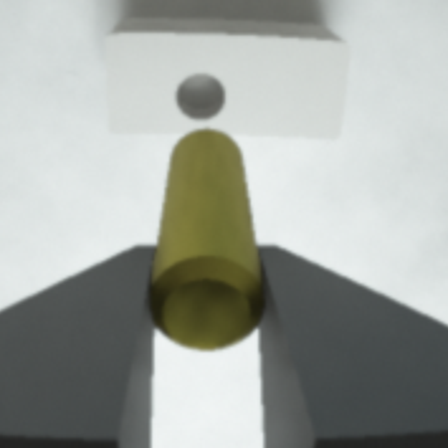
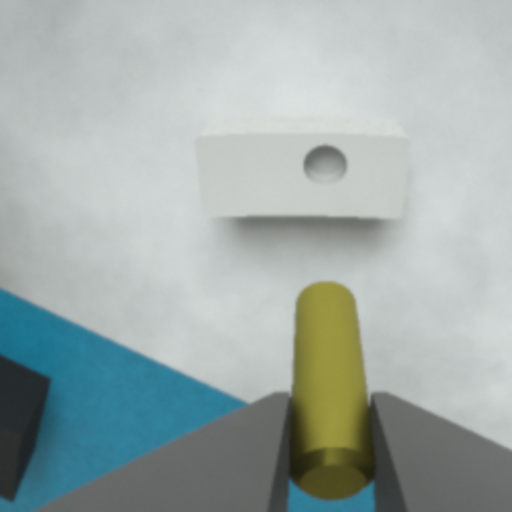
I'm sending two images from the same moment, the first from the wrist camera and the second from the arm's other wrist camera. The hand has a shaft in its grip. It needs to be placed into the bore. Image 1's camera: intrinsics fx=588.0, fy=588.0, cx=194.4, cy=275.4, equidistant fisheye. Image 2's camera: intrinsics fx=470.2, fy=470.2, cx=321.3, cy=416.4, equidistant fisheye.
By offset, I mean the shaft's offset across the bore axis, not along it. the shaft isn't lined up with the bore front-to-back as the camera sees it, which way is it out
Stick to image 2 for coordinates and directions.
back, away from the camera

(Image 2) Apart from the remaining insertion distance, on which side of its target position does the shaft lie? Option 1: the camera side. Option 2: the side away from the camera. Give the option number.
2
